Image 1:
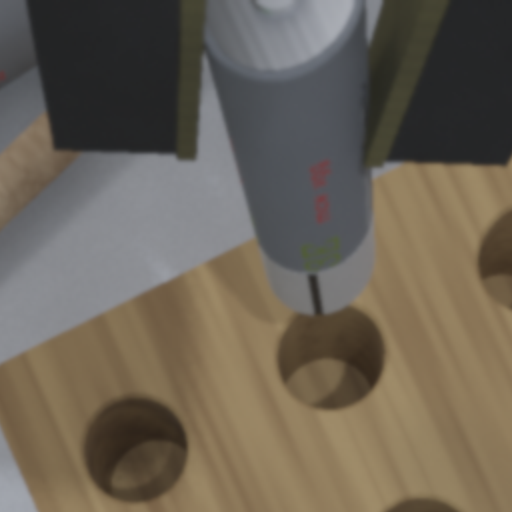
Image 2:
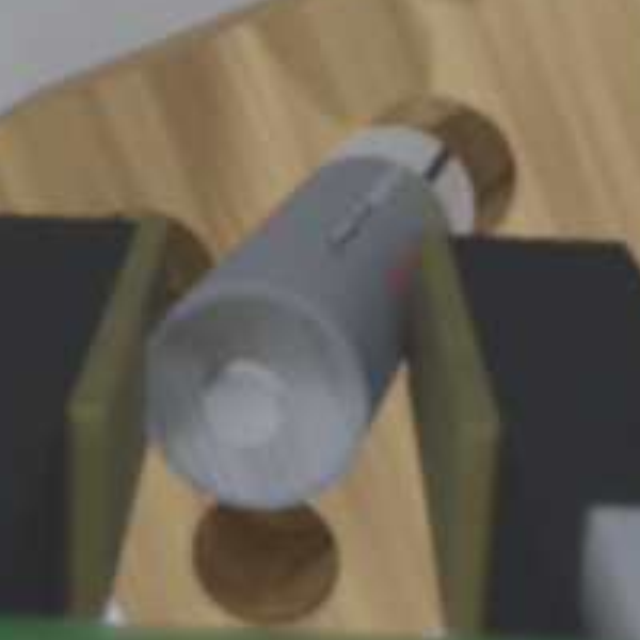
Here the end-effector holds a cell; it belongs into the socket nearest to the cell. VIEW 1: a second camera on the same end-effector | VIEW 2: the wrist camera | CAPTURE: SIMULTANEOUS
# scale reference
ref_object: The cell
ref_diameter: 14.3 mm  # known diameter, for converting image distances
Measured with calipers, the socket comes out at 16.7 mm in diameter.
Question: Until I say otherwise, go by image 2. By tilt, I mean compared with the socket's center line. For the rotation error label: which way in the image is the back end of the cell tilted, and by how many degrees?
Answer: Left, 5°
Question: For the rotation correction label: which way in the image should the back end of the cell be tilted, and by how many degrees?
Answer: Right, 5°
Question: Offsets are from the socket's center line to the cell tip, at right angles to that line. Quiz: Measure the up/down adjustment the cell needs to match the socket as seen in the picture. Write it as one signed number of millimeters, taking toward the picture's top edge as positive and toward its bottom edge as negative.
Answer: -3.5 mm
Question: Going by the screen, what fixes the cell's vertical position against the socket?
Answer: Bring it lower
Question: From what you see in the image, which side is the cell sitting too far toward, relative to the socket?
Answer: The left
